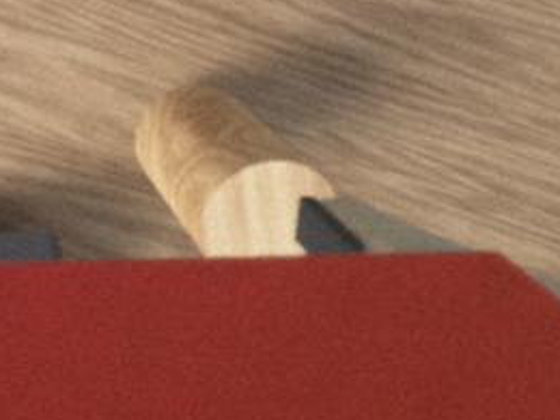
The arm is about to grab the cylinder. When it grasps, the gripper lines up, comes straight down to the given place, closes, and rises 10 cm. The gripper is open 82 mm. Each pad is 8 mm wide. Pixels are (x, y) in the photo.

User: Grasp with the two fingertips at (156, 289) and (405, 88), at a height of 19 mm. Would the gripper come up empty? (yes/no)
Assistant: yes
